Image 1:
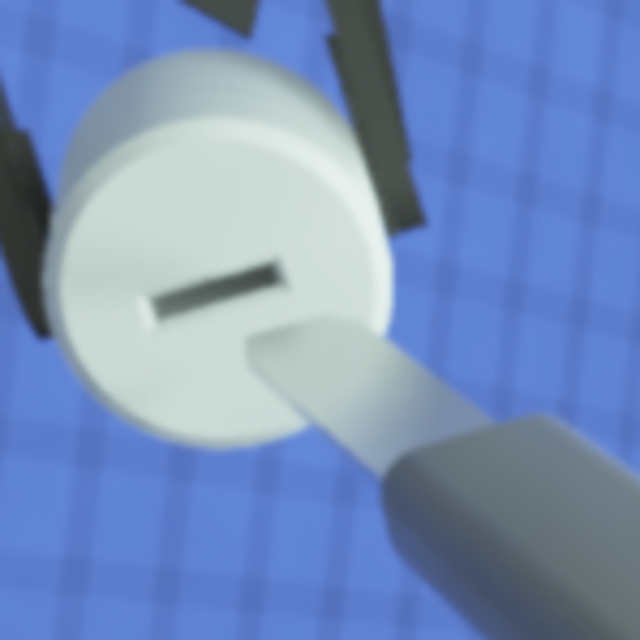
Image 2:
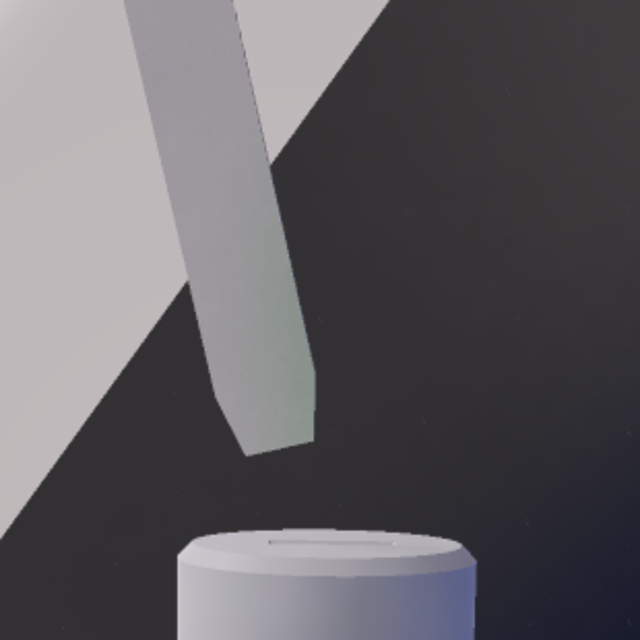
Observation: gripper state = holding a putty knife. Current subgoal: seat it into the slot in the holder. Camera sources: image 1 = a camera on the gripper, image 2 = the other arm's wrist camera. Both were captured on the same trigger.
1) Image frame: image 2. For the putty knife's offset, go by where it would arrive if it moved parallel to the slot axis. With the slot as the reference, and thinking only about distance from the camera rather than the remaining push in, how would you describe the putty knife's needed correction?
Closer to the camera
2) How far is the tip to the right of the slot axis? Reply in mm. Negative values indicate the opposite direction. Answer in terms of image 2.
-6.8
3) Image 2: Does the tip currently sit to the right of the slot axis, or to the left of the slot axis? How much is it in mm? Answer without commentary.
Left, 6.8 mm
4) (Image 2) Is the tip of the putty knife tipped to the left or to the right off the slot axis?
Right
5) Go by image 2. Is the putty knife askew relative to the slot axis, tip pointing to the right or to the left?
Right
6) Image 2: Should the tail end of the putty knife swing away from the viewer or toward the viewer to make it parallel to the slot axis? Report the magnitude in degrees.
0 degrees
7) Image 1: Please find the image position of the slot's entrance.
(214, 294)
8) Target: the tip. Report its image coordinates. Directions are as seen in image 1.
(285, 328)
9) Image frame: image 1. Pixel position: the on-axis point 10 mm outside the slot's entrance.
(215, 319)
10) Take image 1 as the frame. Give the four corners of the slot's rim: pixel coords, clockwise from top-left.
(146, 301), (273, 263), (281, 287), (155, 324)
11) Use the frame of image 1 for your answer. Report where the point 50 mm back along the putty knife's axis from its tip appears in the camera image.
(426, 444)
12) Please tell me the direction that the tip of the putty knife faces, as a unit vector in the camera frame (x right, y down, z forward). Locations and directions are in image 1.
[-0.41, -0.27, 0.87]
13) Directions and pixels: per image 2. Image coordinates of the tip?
(280, 448)
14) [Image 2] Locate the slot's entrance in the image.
(332, 542)
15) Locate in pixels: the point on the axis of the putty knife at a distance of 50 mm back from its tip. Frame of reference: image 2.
(188, 45)
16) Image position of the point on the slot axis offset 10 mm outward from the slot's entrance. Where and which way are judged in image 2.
(333, 463)
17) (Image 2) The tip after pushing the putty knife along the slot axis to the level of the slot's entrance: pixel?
(279, 539)
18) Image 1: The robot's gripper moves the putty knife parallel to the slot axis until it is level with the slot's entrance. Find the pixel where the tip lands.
(282, 298)
